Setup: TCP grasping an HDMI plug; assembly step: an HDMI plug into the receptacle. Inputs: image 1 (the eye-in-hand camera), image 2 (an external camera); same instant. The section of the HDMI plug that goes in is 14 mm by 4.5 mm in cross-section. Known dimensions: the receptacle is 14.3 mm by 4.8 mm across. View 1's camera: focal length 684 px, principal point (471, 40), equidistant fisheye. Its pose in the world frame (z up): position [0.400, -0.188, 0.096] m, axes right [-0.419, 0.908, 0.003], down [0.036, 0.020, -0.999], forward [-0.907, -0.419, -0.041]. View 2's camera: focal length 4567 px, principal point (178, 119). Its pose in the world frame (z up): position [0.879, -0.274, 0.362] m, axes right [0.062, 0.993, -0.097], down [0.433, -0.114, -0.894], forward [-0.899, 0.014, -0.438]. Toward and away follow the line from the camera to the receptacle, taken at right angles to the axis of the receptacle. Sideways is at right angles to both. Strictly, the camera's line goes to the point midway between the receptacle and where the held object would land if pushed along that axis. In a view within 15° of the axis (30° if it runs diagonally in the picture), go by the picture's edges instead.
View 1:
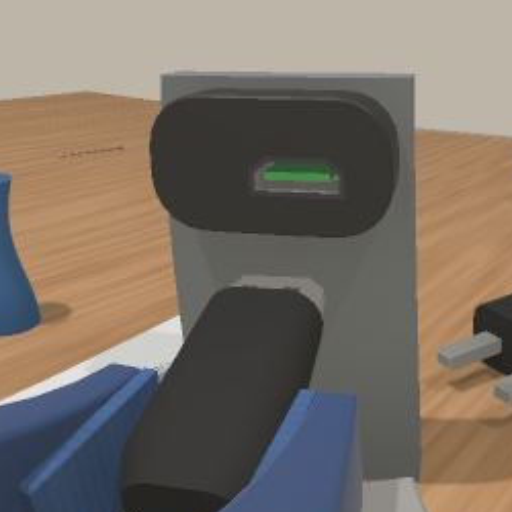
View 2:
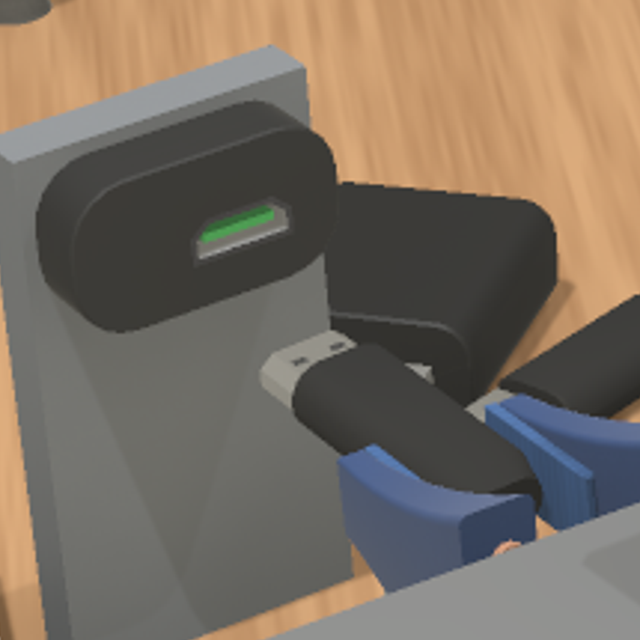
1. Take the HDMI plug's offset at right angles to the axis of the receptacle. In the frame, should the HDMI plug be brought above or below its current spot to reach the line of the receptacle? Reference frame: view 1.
Above

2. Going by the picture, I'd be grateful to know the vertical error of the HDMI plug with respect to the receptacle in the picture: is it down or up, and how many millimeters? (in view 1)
Down, 13.6 mm

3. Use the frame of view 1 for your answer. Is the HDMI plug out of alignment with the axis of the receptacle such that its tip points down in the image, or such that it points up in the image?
up

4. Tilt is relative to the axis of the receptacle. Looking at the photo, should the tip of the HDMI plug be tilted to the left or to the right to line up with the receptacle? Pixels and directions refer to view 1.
To the right.

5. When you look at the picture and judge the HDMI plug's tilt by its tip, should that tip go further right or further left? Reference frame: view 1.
The tip should go further right.
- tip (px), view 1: (277, 289)
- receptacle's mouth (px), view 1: (295, 177)
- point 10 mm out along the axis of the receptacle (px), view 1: (280, 193)
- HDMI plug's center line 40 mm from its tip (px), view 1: (204, 465)
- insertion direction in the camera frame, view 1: [-0.01, -0.04, 1.00]
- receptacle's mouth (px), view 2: (241, 228)
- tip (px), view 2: (301, 354)
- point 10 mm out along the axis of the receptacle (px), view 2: (277, 255)
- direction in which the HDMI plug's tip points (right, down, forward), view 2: [-0.54, -0.39, 0.75]
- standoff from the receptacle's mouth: 14.4 mm
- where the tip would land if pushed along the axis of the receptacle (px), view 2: (250, 315)
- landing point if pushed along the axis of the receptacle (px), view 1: (299, 256)

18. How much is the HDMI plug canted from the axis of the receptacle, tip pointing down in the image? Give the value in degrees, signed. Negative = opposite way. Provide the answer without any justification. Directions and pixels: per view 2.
0
